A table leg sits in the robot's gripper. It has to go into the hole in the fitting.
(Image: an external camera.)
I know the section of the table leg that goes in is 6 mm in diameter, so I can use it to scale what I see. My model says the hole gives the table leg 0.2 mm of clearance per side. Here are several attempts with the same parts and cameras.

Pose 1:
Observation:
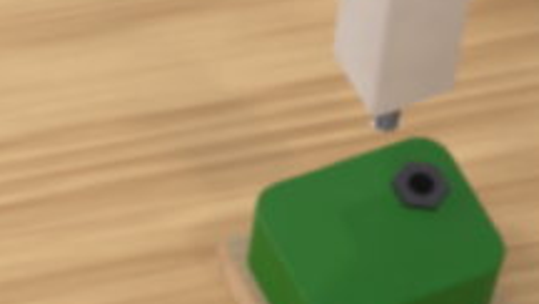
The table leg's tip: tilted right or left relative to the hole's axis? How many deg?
2° right
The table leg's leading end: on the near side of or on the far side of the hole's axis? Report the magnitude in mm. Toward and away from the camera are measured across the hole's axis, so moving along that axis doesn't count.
3.9 mm to the near side
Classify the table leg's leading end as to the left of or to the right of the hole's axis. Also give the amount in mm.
10.8 mm left
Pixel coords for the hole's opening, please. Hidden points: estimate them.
[421, 183]
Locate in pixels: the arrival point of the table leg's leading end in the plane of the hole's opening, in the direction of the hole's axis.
[371, 186]

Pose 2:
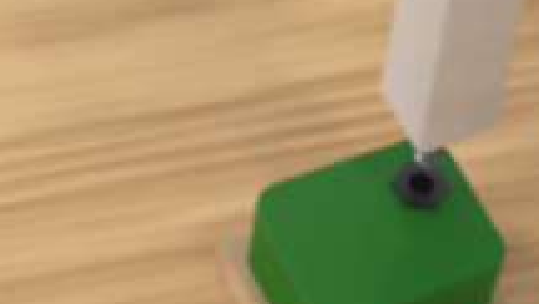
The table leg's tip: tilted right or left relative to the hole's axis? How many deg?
1° right
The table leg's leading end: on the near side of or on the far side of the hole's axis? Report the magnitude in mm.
2.7 mm to the far side
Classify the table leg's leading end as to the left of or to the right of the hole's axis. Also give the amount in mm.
0.3 mm right
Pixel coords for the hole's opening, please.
[421, 183]
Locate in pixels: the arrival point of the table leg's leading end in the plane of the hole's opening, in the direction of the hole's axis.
[424, 174]

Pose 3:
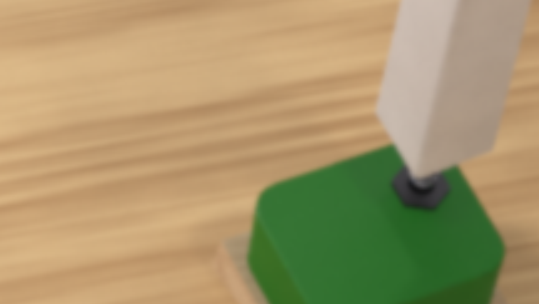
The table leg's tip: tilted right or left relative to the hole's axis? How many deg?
0°
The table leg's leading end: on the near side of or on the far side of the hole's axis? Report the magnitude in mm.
1.3 mm to the near side
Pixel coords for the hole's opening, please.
[421, 183]
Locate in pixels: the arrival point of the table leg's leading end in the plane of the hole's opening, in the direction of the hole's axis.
[420, 188]

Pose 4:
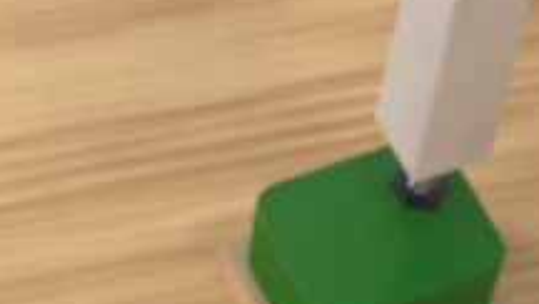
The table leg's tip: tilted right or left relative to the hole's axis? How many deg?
0°
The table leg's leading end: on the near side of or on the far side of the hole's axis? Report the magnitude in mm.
0.0 mm
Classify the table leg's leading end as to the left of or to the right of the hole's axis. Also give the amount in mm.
0.0 mm
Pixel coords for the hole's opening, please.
[421, 183]
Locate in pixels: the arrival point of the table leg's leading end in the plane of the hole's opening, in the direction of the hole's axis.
[421, 183]

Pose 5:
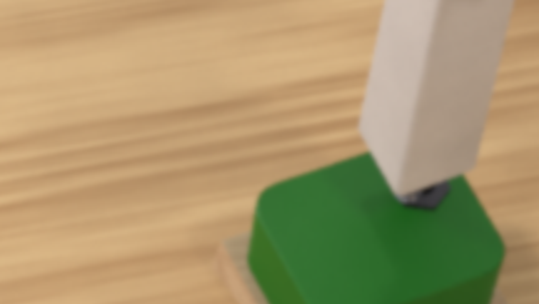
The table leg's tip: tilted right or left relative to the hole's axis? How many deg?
0°
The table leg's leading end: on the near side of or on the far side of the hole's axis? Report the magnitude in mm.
3.7 mm to the near side
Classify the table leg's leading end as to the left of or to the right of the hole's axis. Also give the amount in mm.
2.7 mm left
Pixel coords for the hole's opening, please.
[421, 183]
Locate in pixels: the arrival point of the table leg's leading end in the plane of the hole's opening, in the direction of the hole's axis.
[406, 194]

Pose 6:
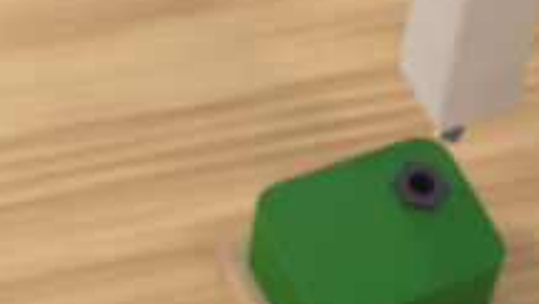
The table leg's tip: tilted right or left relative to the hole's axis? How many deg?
2° right
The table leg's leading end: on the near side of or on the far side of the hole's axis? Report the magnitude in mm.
0.8 mm to the far side
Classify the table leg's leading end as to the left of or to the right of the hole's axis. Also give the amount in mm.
3.3 mm right
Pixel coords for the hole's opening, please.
[421, 183]
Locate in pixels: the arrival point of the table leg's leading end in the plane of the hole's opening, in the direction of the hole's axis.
[436, 184]

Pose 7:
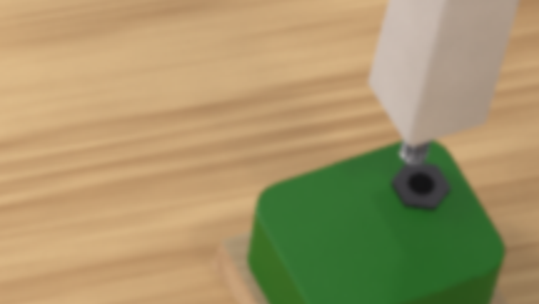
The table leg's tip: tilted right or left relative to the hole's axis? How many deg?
1° left
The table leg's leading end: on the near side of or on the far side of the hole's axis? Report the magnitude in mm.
1.1 mm to the near side
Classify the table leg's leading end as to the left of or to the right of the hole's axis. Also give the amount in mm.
3.2 mm left
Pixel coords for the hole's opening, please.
[421, 183]
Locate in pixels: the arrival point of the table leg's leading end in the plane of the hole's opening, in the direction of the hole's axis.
[406, 184]

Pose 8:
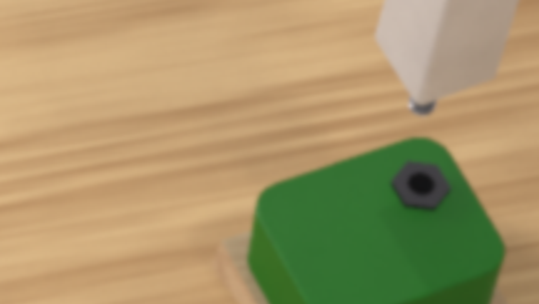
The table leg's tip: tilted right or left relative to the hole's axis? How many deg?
2° left
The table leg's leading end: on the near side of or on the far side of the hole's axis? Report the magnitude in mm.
0.6 mm to the far side
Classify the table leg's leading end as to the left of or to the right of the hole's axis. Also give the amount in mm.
4.0 mm left
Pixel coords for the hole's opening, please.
[421, 183]
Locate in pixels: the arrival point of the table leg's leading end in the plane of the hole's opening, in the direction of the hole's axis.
[404, 177]
